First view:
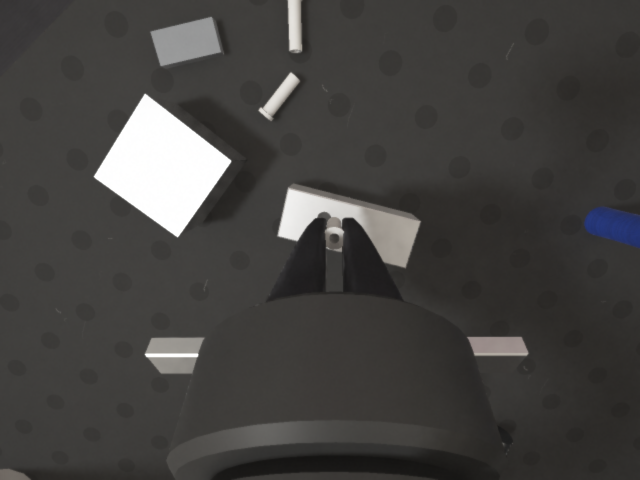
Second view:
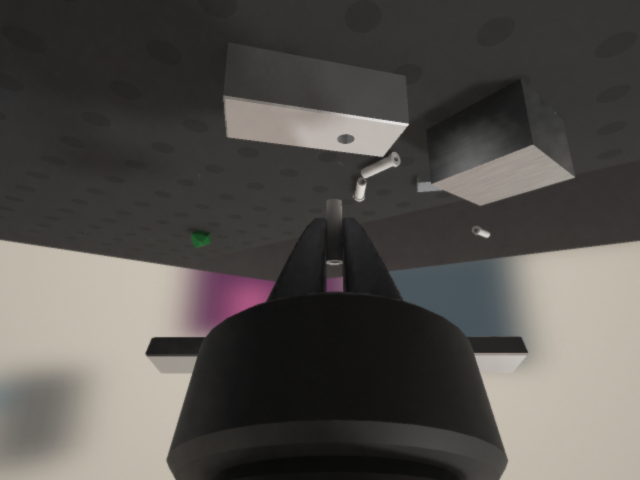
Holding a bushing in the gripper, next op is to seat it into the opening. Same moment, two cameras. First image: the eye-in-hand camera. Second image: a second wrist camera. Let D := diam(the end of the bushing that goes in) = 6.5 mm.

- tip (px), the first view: (334, 223)
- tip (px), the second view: (334, 201)
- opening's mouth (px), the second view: (345, 139)
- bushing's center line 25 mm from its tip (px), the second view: (334, 259)
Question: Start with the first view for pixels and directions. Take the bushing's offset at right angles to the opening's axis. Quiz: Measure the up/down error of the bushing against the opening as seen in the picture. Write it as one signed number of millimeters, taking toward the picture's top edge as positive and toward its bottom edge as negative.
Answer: +3.2 mm
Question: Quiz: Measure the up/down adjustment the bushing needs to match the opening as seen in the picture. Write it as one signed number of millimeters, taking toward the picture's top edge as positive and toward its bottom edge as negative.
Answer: -3.2 mm
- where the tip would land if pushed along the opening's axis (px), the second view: (333, 143)
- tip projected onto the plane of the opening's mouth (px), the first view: (334, 212)
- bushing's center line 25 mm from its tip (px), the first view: (334, 237)
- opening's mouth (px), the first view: (324, 218)
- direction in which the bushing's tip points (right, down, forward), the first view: [0.01, -0.25, 0.97]
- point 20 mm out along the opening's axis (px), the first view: (323, 226)
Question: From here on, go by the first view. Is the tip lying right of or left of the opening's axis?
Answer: right
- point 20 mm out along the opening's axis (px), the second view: (346, 180)
